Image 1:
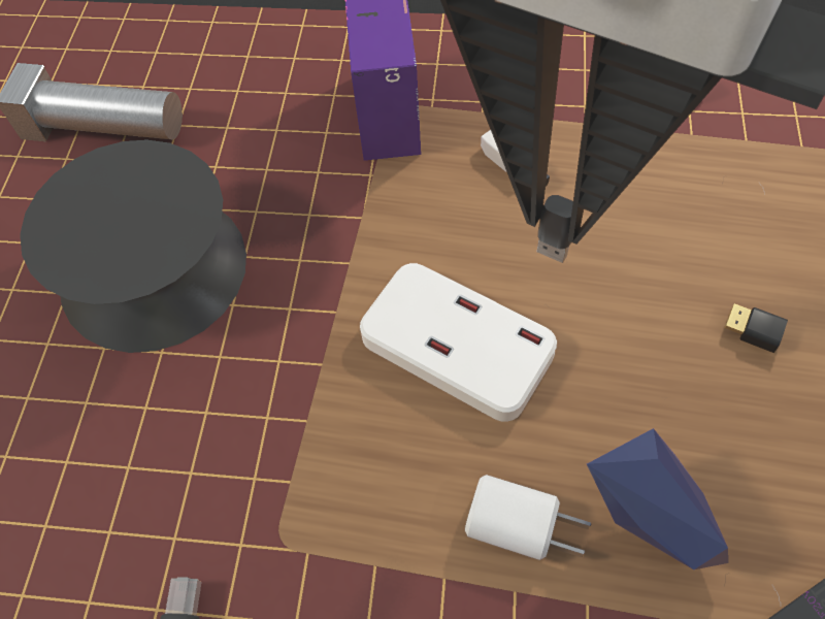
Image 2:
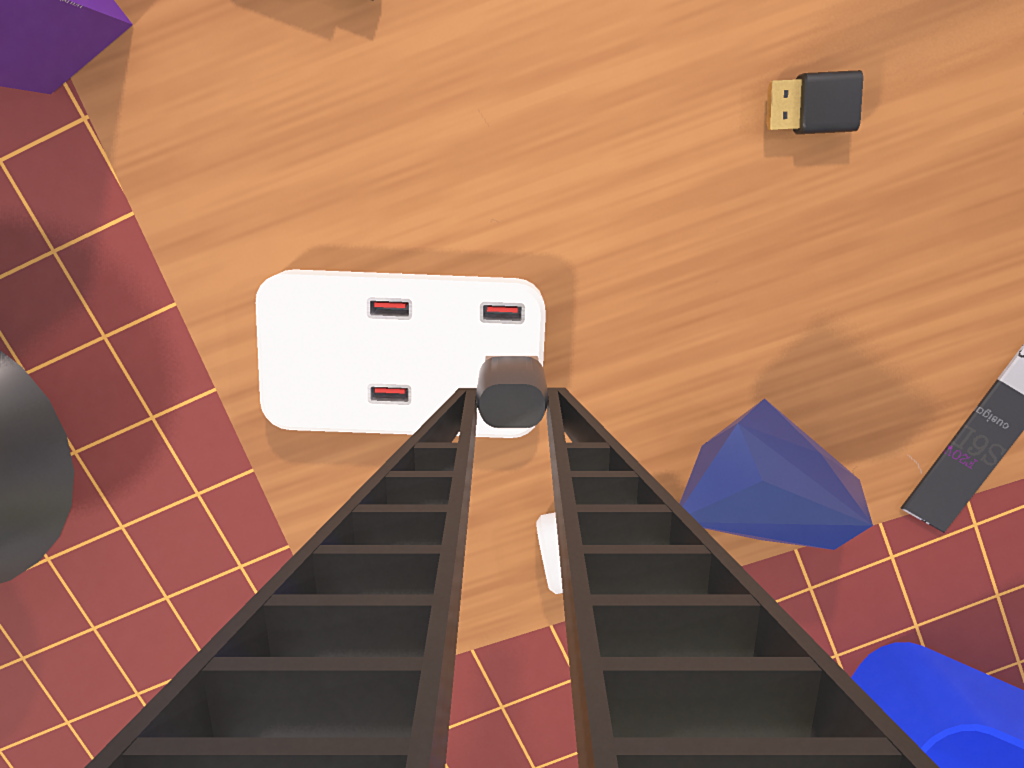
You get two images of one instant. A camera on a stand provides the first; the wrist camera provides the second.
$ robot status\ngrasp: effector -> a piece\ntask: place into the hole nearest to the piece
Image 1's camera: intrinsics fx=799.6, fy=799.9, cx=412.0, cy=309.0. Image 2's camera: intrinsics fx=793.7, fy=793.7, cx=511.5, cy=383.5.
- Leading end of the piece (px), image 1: (551, 253)
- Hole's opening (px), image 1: (530, 336)
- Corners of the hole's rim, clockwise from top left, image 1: (521, 327), (543, 338), (538, 345), (516, 334)
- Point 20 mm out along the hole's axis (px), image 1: (533, 316)
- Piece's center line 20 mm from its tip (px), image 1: (557, 225)
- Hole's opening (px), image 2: (502, 313)
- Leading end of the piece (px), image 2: (511, 364)
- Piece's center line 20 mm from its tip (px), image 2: (511, 388)
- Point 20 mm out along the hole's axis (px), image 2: (501, 325)
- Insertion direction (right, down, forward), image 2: [0.00, -0.26, 0.96]
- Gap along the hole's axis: 73 mm
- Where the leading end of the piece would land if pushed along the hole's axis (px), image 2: (510, 309)
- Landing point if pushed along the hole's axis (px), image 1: (536, 336)
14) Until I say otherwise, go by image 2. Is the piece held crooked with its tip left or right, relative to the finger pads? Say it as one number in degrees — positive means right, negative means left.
-0.2
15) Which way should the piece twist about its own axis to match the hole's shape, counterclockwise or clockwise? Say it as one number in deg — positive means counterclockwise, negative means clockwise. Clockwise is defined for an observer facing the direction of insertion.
-2.3
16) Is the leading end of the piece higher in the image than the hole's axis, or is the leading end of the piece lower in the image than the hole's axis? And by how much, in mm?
1 mm higher
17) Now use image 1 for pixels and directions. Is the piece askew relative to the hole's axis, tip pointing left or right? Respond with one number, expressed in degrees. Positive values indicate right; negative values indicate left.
0.0
